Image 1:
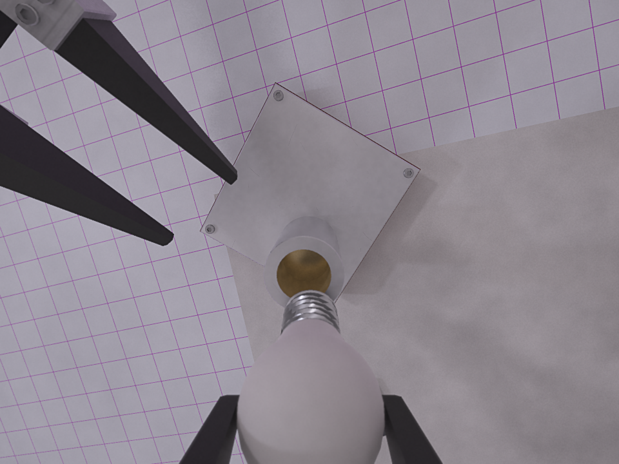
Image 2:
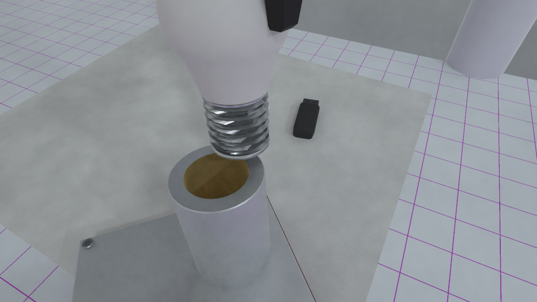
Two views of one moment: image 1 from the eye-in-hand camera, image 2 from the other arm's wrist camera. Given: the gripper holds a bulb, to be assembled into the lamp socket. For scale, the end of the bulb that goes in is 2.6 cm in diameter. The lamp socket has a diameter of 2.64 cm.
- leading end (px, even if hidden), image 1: x=310, y=312
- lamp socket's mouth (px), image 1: x=303, y=275
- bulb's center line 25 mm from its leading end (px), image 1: x=310, y=346
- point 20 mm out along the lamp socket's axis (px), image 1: x=301, y=293
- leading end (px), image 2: x=240, y=143
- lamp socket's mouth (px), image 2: x=216, y=174
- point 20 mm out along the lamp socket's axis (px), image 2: x=208, y=134
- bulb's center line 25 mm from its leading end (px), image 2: x=234, y=90
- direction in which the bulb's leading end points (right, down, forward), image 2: [0.04, 0.80, 0.60]
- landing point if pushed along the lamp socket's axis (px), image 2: x=241, y=148
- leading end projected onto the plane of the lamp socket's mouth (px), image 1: x=310, y=309
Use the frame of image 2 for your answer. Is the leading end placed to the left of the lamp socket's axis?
no
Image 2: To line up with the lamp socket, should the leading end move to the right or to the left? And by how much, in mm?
left, 12.0 mm
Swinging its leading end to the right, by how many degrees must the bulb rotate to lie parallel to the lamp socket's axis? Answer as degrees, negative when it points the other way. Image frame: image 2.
1.3
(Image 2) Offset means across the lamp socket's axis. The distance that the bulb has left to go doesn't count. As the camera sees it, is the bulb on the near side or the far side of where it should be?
the far side
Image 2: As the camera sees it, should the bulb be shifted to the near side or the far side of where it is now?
the near side
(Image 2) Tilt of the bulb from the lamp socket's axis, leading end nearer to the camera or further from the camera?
nearer
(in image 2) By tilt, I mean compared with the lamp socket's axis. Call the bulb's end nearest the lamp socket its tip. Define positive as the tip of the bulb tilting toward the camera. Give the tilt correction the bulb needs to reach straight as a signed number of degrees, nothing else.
-3.3
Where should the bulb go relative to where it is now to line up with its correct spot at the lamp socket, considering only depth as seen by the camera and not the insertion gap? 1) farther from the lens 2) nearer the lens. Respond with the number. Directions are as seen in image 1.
2
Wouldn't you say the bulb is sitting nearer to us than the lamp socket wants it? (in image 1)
No
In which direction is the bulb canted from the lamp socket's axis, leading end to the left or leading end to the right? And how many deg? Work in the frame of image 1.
left, 2.1°
